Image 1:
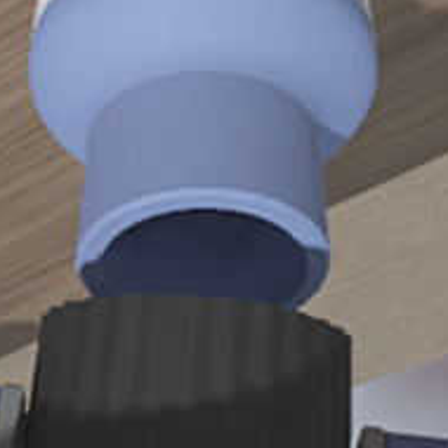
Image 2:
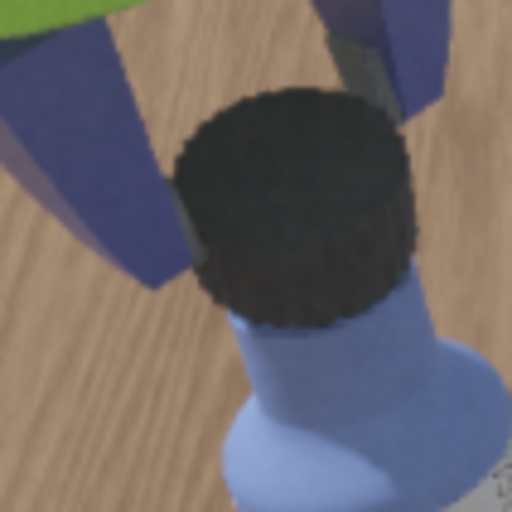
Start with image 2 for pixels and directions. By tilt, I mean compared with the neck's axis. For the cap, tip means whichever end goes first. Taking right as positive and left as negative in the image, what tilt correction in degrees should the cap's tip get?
4°
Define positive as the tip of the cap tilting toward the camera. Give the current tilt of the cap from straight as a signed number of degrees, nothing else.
-18
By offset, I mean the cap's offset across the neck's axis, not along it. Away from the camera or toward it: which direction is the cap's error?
Toward the camera.
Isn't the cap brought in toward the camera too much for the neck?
Yes
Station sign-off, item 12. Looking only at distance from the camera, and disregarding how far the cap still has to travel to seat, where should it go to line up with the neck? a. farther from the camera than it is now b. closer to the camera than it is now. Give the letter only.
a
